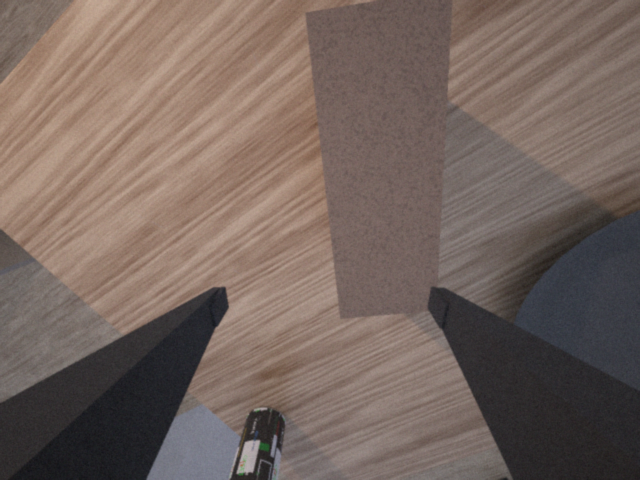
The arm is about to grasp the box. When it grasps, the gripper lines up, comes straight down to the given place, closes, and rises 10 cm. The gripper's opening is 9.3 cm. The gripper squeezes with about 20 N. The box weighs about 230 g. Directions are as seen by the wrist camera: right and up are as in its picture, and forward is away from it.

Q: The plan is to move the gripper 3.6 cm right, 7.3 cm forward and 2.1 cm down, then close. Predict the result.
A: It slips out as the fingers close.
